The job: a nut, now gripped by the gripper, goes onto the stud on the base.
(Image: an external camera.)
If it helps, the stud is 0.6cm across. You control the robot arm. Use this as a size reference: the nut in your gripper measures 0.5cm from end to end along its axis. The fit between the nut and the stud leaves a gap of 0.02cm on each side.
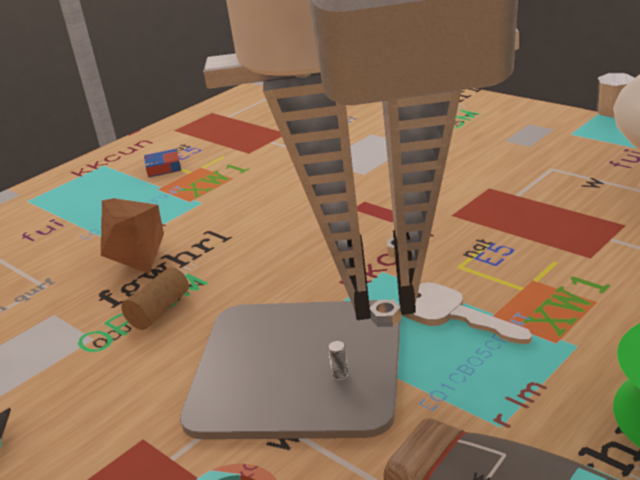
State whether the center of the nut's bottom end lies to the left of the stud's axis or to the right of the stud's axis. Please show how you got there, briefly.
Leading end at [386, 319], stud at [336, 345]
Gap along the axis ≈ 3.3 mm
Pushed straight on, it lands at [386, 326]
Its miss has a component of 52.2 px right
Scale that way ≈ 2.81 px/mm
Offset = 52.2 / 2.81 = 18.6 mm
So: right
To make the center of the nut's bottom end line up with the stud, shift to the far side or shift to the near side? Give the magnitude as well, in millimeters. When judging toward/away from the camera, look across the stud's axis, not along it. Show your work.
Leading end at [386, 319], stud at [336, 345]
Gap along the axis ≈ 3.3 mm
Pushed straight on, it lands at [386, 326]
Its miss has a component of 13.2 px to the far side
Scale that way ≈ 1.71 px/mm
Offset = 13.2 / 1.71 = 7.7 mm
So: near side, 7.7 mm
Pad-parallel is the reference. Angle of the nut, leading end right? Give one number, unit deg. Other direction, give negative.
0
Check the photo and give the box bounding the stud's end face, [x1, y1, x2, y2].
[328, 340, 344, 351]
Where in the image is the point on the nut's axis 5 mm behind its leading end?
[384, 308]
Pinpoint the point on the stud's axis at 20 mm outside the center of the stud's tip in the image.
[329, 299]
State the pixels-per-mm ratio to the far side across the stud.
1.7
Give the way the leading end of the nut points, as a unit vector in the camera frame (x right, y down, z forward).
[0.11, 0.85, 0.51]
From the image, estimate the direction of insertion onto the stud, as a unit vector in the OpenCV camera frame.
[0.11, 0.85, 0.51]
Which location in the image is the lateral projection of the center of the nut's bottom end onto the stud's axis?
[335, 338]
